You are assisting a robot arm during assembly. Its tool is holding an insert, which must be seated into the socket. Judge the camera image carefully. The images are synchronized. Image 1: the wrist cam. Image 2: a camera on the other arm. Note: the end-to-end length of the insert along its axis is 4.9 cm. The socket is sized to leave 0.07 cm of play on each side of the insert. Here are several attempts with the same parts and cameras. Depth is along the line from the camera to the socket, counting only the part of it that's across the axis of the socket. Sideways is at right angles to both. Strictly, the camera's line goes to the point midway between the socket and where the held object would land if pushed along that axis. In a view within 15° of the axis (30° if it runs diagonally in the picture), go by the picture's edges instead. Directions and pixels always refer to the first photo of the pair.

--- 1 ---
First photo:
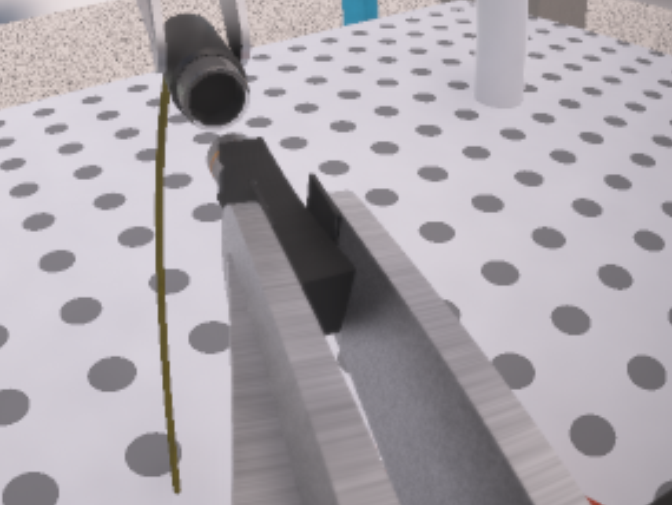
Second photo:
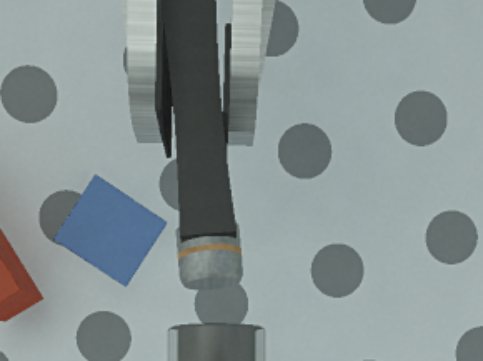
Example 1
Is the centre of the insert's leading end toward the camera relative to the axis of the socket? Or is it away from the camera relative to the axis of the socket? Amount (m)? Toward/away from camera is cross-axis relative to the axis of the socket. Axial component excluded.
0.0085 m away
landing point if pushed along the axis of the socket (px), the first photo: (220, 135)

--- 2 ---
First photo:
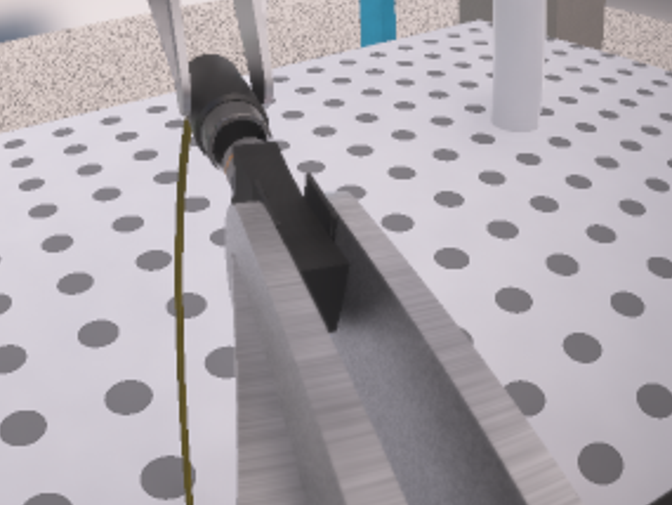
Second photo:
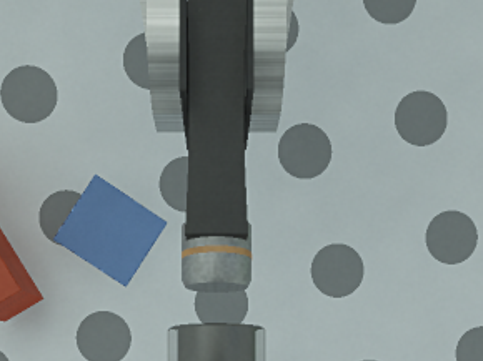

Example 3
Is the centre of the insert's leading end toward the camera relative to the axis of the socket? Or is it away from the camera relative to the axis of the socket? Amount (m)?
0.0000 m
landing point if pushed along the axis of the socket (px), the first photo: (240, 145)

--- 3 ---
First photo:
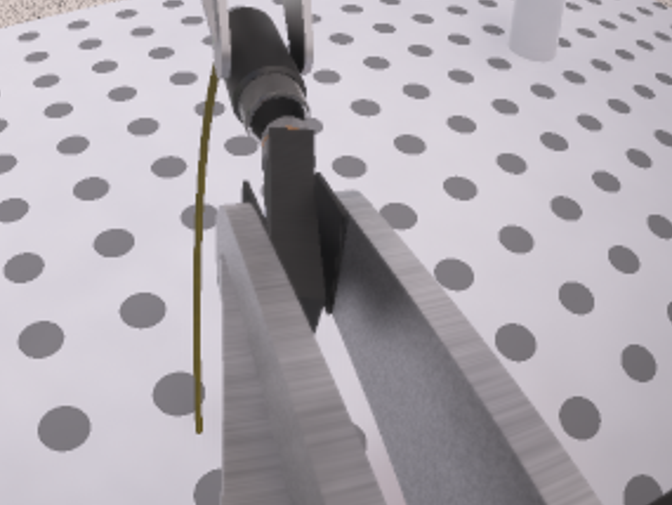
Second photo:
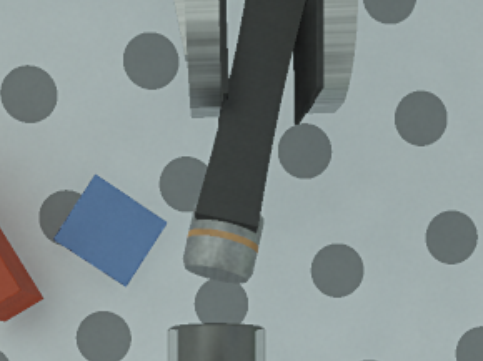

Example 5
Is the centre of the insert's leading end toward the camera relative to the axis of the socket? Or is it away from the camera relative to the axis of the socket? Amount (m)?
0.0018 m toward
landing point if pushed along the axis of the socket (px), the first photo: (279, 113)

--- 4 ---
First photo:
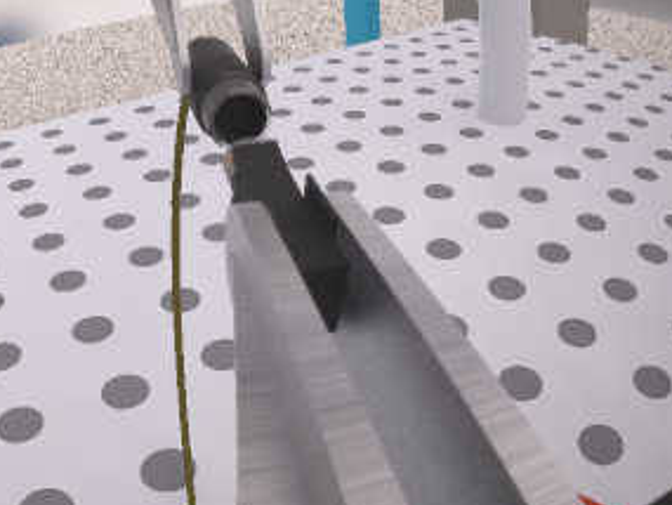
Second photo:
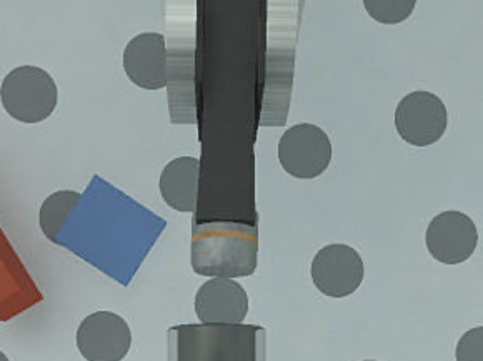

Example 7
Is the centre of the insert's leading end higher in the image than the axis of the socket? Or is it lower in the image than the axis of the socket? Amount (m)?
0.0048 m lower
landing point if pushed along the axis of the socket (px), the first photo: (235, 139)

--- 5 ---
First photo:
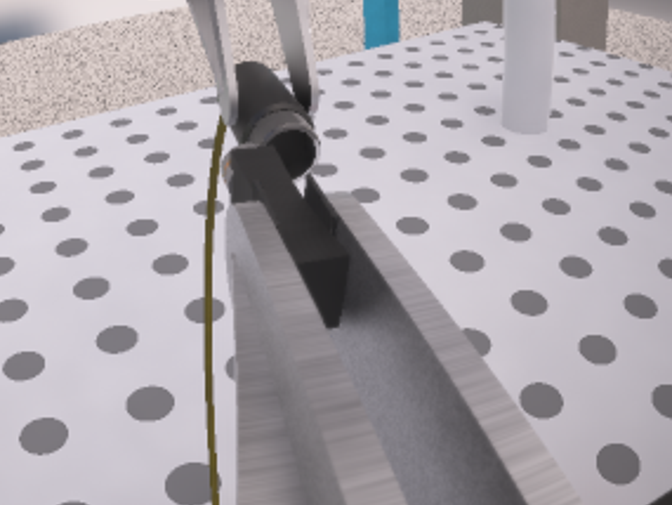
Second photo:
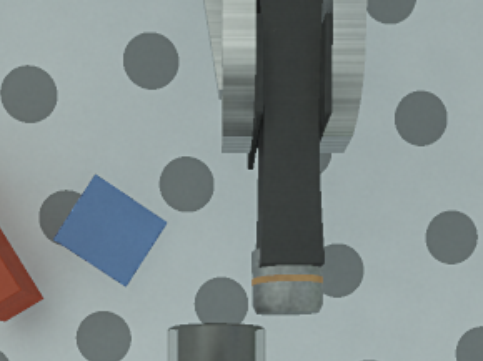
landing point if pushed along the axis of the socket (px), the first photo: (241, 159)
